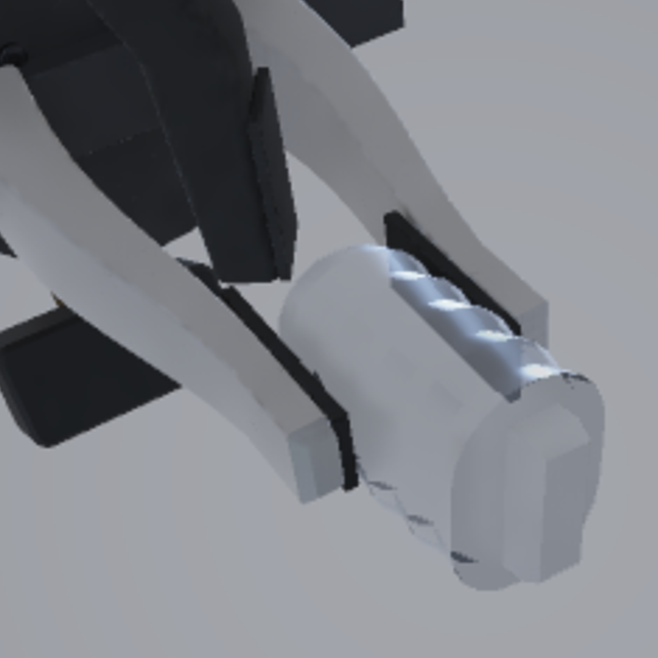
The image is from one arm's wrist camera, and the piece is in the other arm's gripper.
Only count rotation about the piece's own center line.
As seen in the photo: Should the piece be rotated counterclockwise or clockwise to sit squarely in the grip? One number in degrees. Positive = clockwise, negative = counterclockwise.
-8.7
